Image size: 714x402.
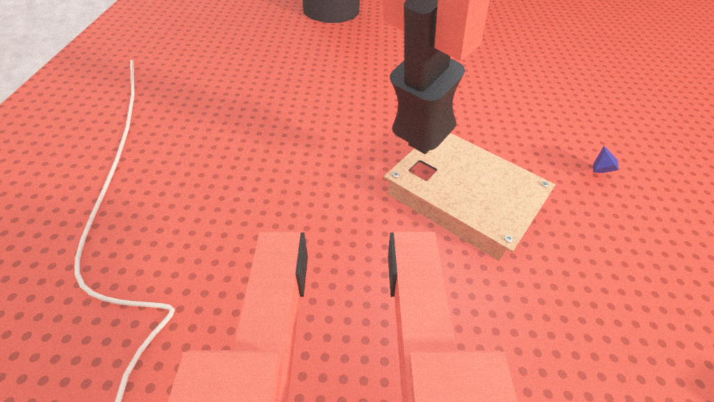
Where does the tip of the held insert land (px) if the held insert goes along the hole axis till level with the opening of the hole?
[417, 167]
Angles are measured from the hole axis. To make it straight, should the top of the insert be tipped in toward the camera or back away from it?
It should be tipped 13 degrees back away from the camera.
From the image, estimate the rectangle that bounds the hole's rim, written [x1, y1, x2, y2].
[407, 159, 438, 181]
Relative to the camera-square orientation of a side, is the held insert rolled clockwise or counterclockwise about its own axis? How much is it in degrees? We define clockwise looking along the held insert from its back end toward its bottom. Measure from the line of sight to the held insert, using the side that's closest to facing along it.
clockwise, 33°
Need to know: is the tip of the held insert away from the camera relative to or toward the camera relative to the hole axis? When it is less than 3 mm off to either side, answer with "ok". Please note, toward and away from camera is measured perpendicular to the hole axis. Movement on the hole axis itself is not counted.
ok
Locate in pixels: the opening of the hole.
[422, 170]
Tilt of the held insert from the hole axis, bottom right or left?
right
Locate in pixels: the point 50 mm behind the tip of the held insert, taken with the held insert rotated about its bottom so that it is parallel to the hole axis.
[439, 69]
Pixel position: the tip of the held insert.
[422, 143]
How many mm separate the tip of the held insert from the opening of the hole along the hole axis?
20.8 mm
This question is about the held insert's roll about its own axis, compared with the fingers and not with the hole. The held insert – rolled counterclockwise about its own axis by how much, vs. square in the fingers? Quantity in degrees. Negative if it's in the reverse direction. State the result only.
5
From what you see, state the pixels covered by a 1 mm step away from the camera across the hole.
1.0
